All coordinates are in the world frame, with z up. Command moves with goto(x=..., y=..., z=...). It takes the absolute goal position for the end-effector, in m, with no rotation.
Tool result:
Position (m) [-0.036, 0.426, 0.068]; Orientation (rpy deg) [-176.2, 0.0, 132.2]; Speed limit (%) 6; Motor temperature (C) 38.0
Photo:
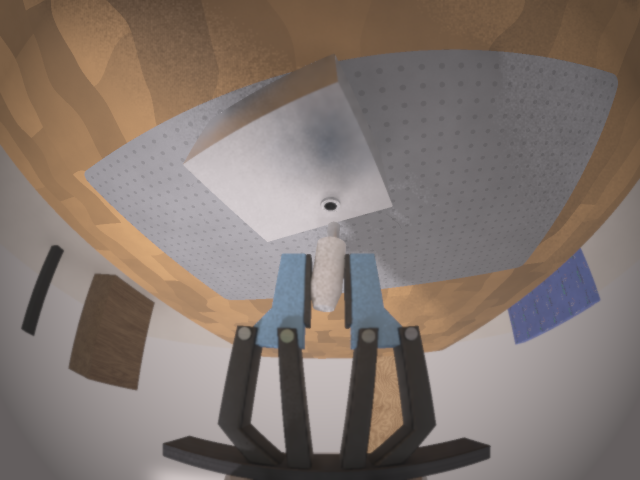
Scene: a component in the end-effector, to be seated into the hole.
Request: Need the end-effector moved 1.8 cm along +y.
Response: goto(x=-0.036, y=0.444, z=0.068)
